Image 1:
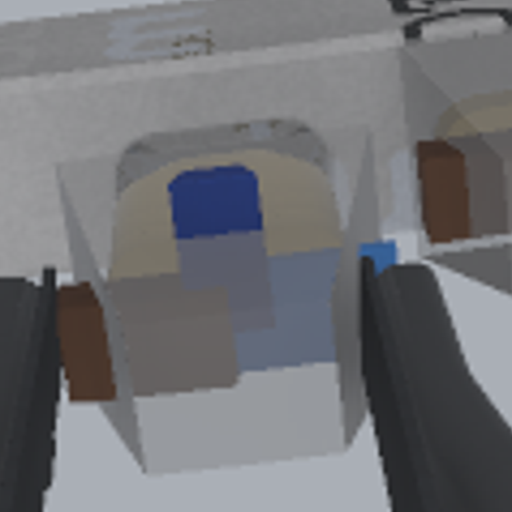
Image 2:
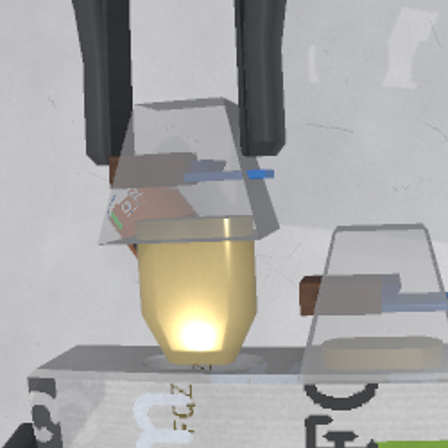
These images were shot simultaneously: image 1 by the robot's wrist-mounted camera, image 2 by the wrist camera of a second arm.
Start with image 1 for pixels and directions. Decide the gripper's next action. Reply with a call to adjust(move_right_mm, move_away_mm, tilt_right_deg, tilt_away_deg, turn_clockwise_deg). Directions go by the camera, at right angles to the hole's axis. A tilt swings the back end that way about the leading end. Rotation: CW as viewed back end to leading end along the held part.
adjust(0.0, -0.2, 0, 0, 0)

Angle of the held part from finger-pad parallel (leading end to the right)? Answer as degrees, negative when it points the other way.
0

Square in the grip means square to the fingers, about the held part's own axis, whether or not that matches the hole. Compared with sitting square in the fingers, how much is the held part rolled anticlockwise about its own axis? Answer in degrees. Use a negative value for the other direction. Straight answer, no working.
5
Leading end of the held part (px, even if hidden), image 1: (223, 177)
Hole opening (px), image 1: (222, 174)
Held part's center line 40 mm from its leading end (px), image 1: (235, 371)
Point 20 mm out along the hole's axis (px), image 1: (228, 258)
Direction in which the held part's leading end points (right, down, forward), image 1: [0.01, -0.17, 0.99]
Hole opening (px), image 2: (202, 361)
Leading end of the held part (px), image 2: (201, 360)
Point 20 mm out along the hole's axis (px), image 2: (195, 244)
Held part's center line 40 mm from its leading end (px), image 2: (188, 122)
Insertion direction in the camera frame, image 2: [0.05, 0.99, 0.10]
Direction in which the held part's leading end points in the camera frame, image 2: [0.05, 0.99, 0.10]
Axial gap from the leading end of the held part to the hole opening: 0 mm
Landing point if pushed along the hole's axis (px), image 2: (201, 361)
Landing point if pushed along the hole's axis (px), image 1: (223, 177)
